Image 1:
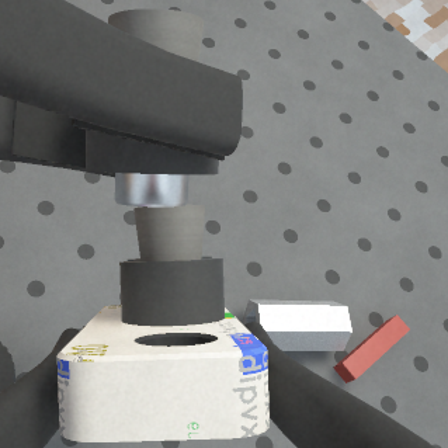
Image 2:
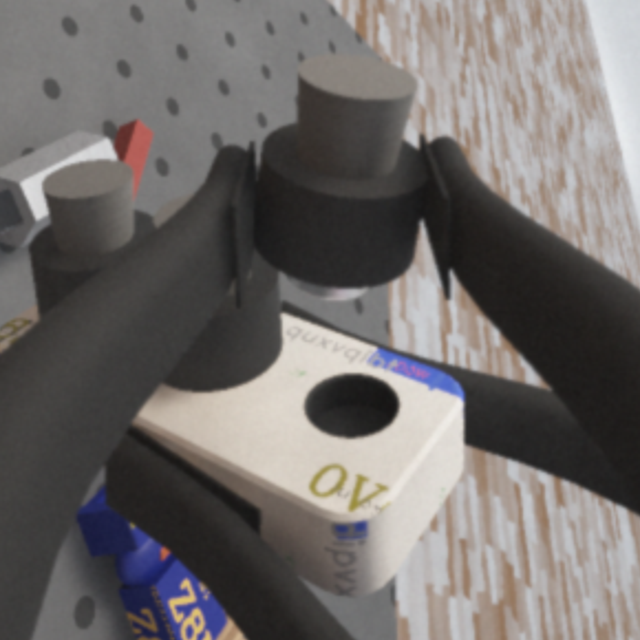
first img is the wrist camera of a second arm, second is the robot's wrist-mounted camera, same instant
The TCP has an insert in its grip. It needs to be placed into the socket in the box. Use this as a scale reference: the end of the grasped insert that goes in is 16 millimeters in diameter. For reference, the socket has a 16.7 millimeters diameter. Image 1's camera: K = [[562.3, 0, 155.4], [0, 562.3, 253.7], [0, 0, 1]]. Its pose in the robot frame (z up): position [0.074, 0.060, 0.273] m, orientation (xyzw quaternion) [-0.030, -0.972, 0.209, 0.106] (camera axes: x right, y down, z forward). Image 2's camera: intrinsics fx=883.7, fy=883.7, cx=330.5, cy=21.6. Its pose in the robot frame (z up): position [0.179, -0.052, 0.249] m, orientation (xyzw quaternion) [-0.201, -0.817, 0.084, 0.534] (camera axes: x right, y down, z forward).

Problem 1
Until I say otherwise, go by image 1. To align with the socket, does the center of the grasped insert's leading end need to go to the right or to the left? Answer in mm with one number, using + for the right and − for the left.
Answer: +4

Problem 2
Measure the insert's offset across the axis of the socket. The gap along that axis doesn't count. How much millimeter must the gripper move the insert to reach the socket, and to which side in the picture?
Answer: 4 mm to the right

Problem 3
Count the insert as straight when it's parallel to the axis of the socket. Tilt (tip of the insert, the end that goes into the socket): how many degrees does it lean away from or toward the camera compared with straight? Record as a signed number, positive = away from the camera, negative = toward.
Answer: 9.2°

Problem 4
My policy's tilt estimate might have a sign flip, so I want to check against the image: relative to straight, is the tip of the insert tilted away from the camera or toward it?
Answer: The tip is tilted away from the camera.

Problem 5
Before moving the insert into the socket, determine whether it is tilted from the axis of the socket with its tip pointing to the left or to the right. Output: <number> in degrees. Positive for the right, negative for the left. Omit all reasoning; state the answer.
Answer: -3.6

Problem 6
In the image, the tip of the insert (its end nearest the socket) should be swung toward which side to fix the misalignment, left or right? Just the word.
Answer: right

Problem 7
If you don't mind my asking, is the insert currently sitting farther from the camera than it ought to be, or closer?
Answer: farther

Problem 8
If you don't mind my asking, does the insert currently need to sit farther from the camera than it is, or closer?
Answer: closer
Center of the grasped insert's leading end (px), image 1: [151, 203]
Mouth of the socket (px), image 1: [176, 339]
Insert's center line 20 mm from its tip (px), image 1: [153, 109]
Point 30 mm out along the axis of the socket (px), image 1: [171, 200]
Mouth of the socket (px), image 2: [351, 404]
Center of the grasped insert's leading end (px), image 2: [328, 274]
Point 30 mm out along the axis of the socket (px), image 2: [346, 262]
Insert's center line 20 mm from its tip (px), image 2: [343, 172]
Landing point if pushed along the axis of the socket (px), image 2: [334, 416]
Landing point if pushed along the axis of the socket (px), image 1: [156, 338]
